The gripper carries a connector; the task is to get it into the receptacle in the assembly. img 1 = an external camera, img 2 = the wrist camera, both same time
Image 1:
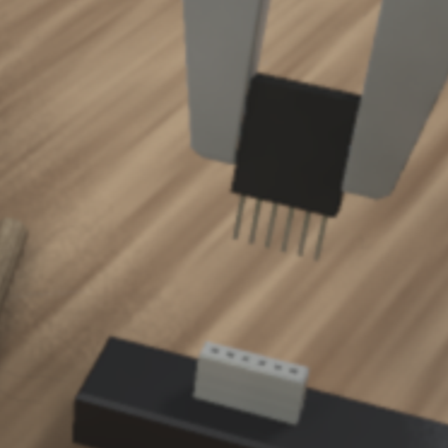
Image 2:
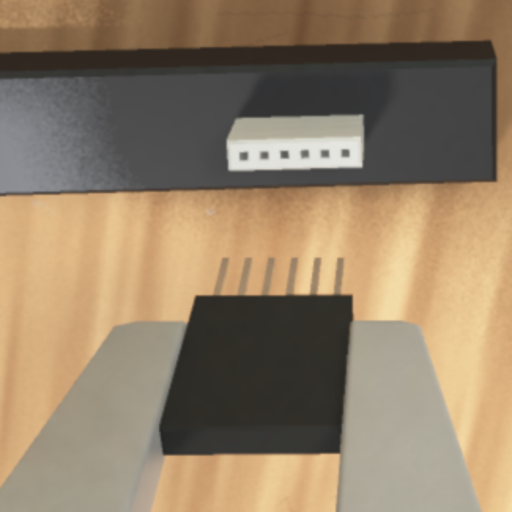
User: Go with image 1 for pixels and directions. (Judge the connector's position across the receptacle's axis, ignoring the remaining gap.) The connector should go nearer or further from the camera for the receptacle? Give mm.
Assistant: Nearer, 6 mm.

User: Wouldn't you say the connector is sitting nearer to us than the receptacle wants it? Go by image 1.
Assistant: No

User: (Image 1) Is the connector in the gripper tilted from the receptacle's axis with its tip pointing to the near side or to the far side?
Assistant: Near side

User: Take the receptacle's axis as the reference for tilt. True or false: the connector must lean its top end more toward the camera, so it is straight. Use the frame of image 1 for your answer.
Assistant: True
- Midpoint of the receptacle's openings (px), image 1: (254, 360)
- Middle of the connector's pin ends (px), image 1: (275, 249)
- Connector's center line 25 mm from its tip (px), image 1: (306, 94)
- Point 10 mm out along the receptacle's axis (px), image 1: (261, 309)
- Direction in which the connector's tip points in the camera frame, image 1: [-0.09, 0.90, 0.44]
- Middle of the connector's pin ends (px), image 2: (283, 260)
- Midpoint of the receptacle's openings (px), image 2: (294, 154)
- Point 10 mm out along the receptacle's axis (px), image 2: (286, 186)
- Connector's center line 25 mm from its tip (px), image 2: (253, 431)
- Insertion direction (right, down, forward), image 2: [-0.03, -0.29, 0.96]
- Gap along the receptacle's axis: 18 mm
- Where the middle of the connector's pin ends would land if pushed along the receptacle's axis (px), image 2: (297, 196)
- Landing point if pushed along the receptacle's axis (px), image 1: (262, 339)
